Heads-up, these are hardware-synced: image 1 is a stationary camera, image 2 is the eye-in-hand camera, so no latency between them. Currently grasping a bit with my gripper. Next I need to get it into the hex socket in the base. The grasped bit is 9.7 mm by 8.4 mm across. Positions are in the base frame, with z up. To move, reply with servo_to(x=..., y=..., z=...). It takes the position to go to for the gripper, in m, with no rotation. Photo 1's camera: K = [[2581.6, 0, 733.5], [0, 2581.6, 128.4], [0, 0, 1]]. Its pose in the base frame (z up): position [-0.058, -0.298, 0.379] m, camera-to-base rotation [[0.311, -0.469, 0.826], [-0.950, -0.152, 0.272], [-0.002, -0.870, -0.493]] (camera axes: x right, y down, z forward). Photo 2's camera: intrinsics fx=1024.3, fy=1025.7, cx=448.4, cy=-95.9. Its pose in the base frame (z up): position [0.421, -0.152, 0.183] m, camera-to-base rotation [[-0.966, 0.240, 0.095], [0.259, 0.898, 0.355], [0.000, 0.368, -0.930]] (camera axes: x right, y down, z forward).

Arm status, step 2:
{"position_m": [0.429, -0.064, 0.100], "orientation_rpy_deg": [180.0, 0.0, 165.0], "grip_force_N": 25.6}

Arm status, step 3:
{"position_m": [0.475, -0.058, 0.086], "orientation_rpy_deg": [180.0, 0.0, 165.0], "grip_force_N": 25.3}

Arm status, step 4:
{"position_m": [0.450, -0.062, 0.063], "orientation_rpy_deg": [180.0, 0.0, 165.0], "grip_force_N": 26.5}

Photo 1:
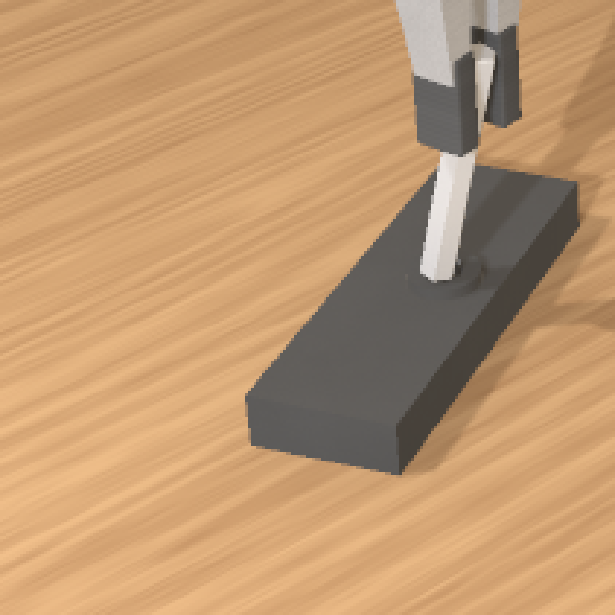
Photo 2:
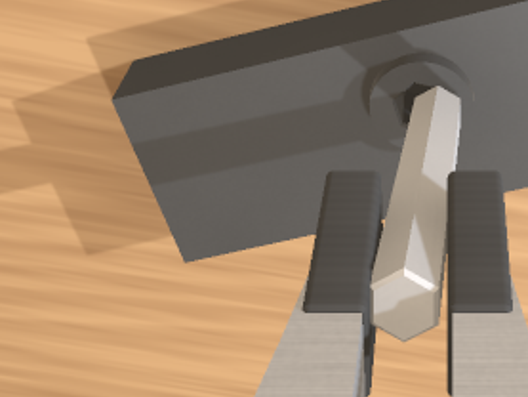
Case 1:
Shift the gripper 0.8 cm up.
servo_to(x=0.450, y=-0.062, z=0.071)
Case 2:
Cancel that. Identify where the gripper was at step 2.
[0.429, -0.064, 0.100]
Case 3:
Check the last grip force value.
26.5 N
